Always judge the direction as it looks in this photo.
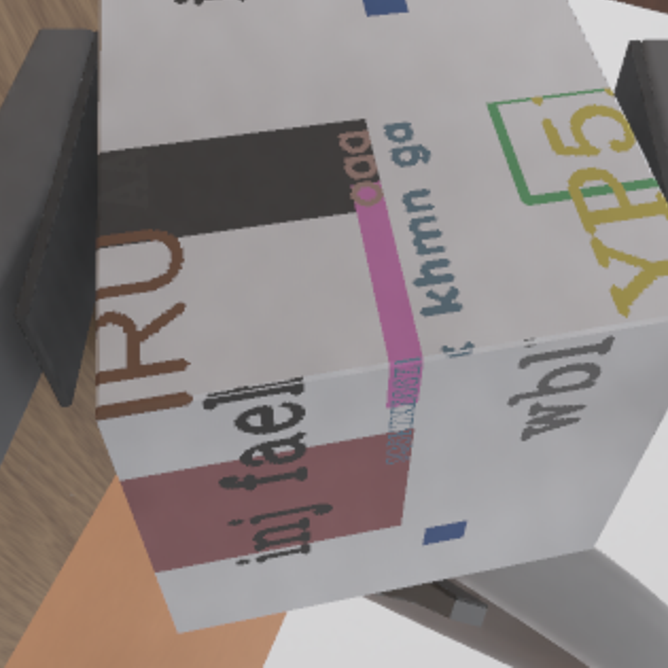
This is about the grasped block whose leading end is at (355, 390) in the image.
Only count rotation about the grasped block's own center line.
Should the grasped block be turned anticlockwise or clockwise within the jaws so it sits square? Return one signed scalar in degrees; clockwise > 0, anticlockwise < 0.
11
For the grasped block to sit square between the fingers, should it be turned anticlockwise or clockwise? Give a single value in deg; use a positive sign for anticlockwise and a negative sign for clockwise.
-11
